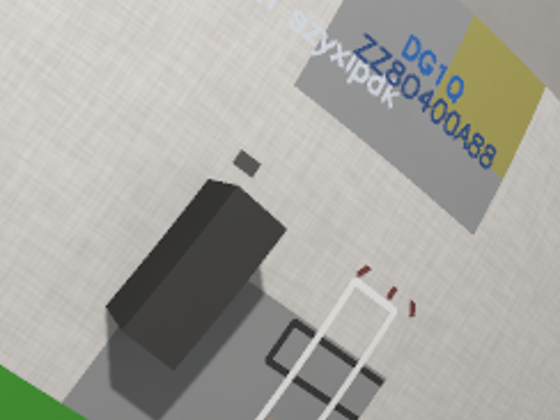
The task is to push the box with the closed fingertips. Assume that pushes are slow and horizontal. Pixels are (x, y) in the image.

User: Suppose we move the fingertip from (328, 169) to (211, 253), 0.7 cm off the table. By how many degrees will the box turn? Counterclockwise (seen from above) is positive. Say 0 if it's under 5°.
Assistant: 0
